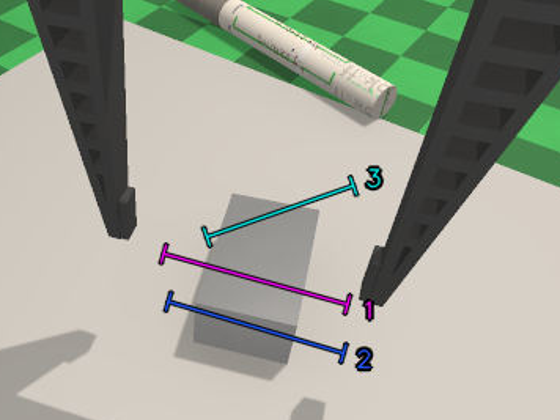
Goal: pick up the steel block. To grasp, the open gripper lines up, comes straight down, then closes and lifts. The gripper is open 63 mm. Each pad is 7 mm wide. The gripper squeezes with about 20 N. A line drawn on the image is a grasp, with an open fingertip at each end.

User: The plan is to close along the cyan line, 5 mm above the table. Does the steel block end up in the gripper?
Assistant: No.
